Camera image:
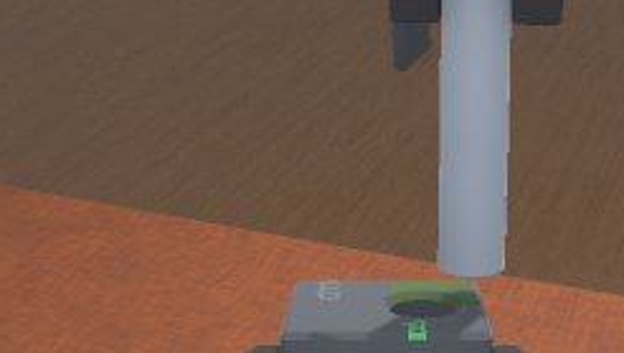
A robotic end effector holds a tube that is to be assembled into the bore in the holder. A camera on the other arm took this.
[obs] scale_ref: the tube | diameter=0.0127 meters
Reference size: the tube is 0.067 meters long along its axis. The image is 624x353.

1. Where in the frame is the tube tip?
(471, 266)
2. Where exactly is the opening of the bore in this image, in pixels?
(423, 303)
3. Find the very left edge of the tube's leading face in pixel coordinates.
(437, 266)
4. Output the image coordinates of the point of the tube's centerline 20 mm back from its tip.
(473, 163)
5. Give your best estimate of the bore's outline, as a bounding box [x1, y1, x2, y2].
[389, 292, 458, 314]
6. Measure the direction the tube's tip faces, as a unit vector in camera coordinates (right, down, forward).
[0.00, 0.97, 0.25]
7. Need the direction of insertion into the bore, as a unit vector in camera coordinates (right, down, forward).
[0.00, 0.97, 0.25]
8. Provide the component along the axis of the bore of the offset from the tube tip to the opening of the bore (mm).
6.1
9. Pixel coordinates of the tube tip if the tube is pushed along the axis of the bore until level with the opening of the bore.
(470, 297)
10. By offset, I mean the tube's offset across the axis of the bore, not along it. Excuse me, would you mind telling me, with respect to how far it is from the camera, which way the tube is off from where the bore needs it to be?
Too far from the camera
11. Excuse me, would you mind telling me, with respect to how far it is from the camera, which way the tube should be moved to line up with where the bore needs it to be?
Nearer the camera
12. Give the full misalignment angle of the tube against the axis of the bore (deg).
0
